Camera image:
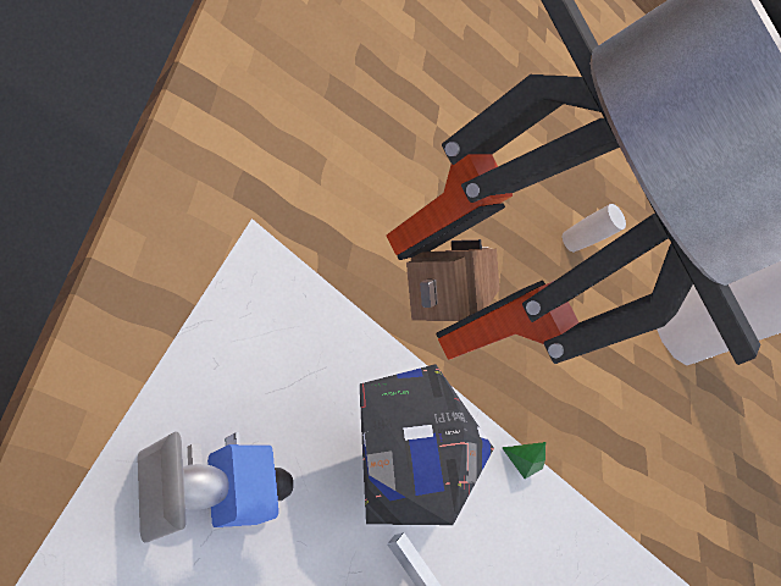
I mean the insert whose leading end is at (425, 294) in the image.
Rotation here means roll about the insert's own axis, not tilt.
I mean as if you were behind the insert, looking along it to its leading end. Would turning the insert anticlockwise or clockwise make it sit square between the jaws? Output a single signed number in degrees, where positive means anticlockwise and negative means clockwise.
-26

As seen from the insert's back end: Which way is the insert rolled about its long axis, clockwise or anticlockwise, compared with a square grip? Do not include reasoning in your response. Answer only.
Anticlockwise

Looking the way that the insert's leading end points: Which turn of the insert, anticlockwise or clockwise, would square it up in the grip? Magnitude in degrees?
Clockwise, 26°

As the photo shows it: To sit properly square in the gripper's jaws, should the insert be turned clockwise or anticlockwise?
Anticlockwise
